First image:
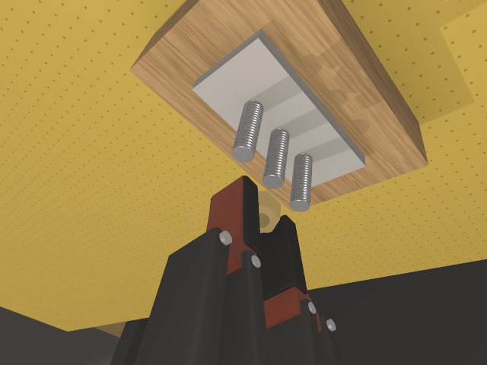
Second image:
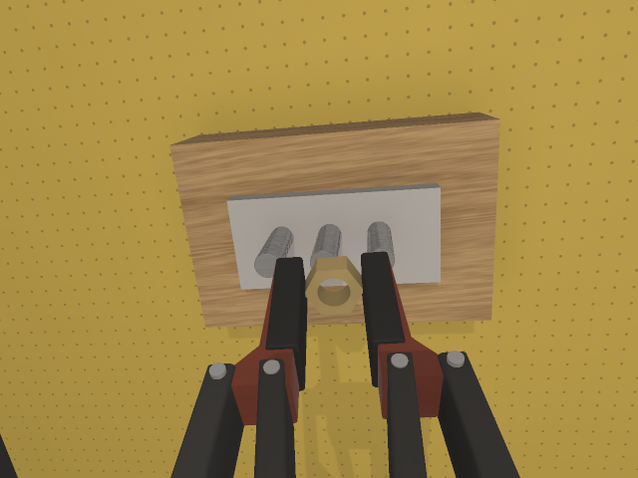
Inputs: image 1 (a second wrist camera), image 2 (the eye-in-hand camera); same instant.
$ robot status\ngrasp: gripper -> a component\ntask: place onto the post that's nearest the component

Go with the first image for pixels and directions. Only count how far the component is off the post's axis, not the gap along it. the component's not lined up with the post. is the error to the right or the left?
to the left

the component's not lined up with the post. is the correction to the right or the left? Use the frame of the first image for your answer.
to the right

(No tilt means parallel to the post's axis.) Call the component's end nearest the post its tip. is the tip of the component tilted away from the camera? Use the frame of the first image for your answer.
yes

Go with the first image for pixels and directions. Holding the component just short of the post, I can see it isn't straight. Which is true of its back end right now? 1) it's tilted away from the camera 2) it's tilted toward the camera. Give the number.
2

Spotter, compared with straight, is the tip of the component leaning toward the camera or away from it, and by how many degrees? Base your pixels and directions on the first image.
Away from the camera, 8°

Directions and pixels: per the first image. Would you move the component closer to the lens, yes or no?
No

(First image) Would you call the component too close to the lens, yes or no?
Yes
